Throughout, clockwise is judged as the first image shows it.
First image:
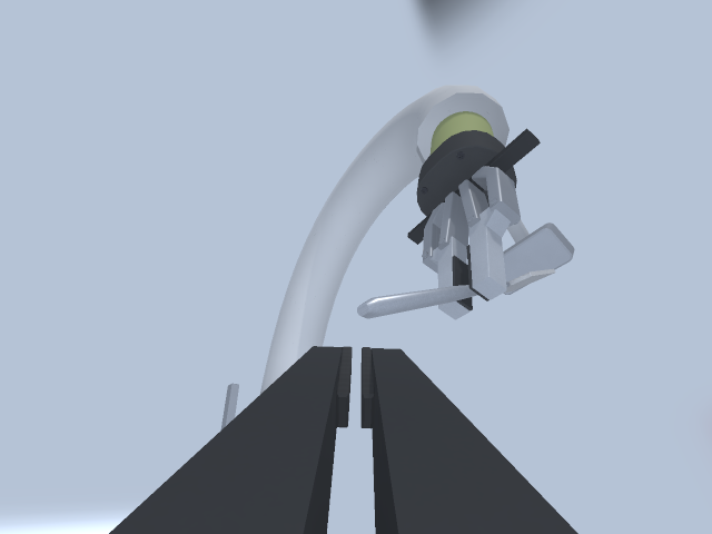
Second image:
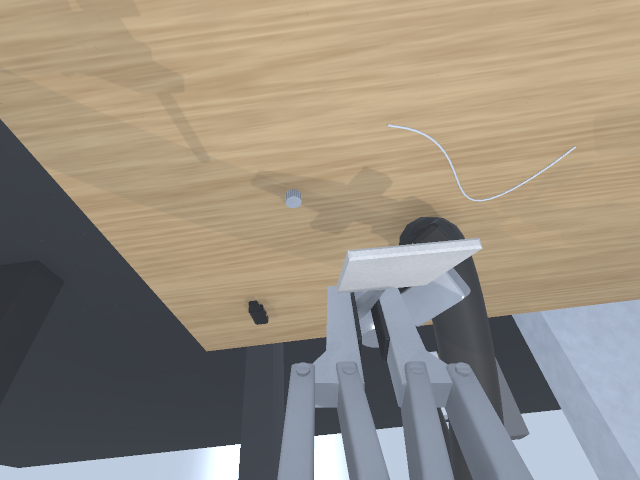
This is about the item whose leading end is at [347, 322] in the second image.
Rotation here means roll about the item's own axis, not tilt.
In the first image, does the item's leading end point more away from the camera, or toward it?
toward

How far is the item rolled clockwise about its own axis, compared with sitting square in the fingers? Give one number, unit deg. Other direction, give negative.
+6
